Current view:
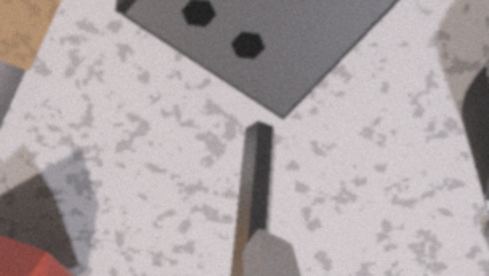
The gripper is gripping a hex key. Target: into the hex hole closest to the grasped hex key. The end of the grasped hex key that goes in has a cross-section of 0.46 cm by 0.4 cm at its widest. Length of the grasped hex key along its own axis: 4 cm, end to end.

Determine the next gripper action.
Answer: Swing the hex key's rear end 4° right, pivoting on its tip. Twist it 14° counterclockwise, as seen from its rear end. Move the hex key 1 mm left and 1 mm closer to the camera. Then slide it straight in.
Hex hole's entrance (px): x=248, y=45
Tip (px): x=260, y=132
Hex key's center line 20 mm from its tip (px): x=252, y=228
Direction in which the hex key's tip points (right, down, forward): [0.12, -0.51, 0.85]
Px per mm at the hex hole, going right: 6.5
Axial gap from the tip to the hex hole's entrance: 21 mm
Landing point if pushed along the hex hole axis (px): x=256, y=52
